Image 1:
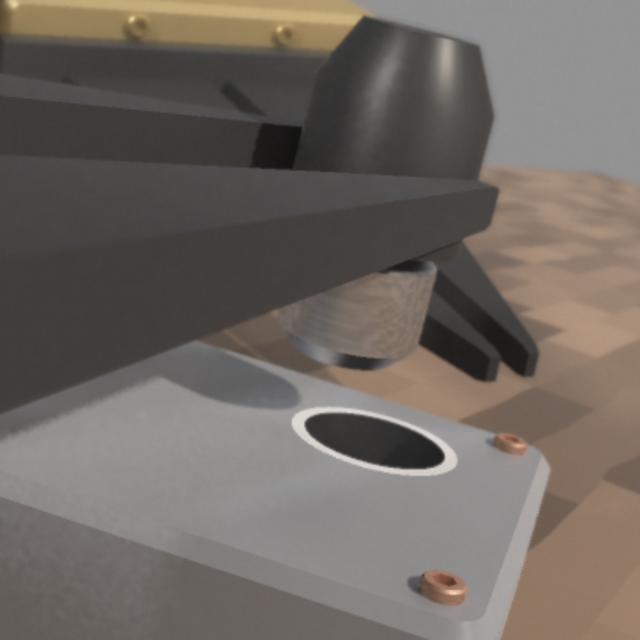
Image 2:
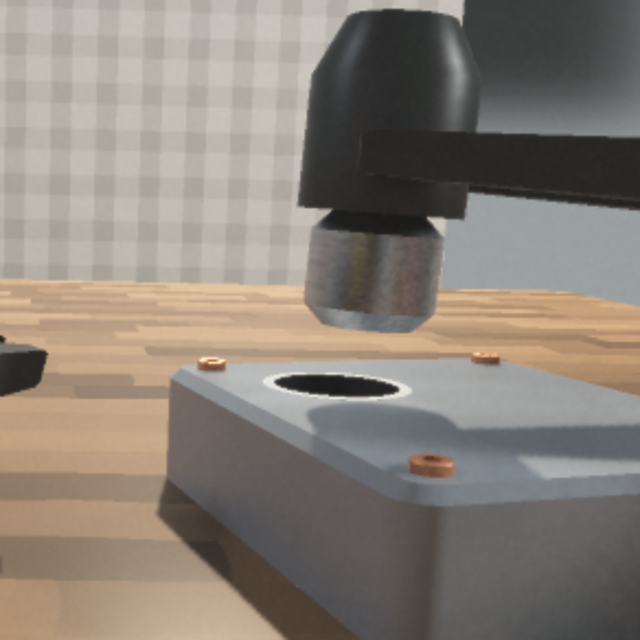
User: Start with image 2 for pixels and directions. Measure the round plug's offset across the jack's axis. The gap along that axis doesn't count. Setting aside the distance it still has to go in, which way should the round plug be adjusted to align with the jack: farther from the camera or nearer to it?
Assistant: Farther

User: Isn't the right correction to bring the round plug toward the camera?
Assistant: No

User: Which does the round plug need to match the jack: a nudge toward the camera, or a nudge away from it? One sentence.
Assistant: It needs a nudge away from the camera.

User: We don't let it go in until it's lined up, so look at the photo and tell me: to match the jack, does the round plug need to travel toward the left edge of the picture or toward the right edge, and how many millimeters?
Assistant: Toward the left edge, 3 mm

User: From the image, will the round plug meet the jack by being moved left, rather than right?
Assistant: Yes

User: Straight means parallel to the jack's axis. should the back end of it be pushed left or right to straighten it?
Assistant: left
